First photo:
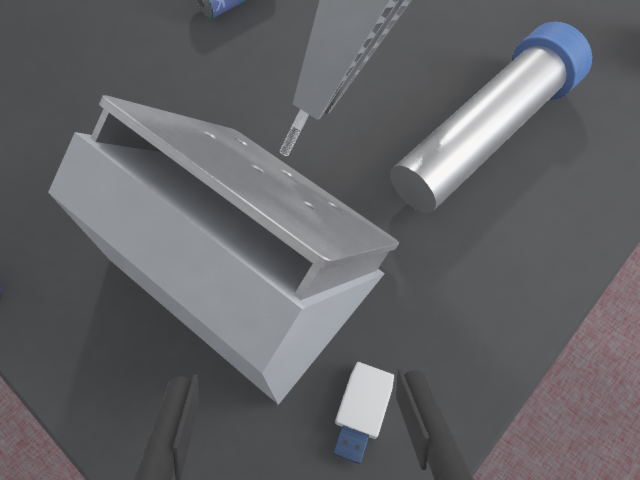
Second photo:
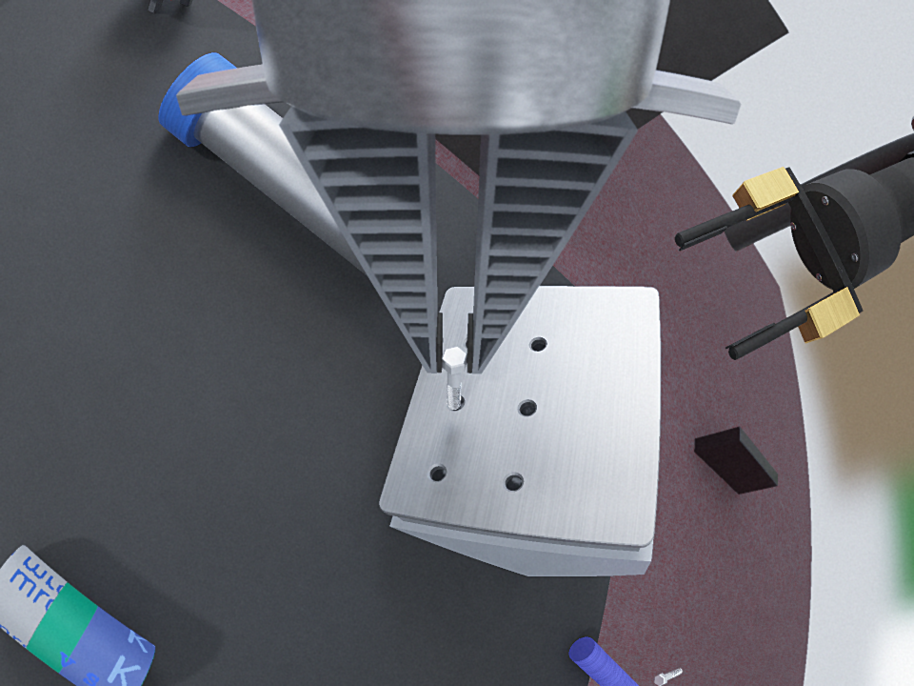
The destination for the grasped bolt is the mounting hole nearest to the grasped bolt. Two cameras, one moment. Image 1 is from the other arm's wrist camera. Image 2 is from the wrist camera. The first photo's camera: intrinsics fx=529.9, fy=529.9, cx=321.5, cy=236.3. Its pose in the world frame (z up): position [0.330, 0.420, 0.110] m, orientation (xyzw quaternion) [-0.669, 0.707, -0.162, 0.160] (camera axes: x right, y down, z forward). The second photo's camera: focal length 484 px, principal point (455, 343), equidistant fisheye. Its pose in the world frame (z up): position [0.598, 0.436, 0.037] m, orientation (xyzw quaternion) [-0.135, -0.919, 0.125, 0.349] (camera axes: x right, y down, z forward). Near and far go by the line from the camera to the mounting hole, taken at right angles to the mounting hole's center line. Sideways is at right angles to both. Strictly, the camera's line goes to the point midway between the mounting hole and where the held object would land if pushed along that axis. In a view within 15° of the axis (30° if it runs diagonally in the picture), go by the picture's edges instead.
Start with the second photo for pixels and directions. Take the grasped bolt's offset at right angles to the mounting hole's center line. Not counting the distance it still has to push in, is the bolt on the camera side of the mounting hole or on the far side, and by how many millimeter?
On the camera side, 6 mm.
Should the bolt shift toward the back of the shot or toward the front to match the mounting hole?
Toward the back
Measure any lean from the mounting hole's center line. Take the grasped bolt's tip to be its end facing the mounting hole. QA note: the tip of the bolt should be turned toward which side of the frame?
Right
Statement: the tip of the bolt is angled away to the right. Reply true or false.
false
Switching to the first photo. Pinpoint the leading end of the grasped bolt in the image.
(284, 153)
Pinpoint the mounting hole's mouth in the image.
(286, 173)
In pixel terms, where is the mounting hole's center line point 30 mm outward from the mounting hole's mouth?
(317, 118)
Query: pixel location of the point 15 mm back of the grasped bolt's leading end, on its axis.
(297, 126)
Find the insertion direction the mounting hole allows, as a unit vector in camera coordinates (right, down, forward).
[-0.50, 0.83, 0.25]
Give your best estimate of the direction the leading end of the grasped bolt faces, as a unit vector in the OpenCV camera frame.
[-0.44, 0.74, 0.50]
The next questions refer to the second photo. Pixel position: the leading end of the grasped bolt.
(453, 404)
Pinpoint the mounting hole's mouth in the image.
(455, 403)
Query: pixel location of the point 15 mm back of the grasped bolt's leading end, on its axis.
(454, 381)
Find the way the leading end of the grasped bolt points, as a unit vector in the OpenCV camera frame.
[-0.01, 0.63, 0.78]
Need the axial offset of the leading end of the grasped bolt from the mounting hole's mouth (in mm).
8
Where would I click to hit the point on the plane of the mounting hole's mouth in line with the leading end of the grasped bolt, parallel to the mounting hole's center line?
(459, 414)
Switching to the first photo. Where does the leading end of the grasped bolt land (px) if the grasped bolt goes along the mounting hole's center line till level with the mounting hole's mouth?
(276, 167)
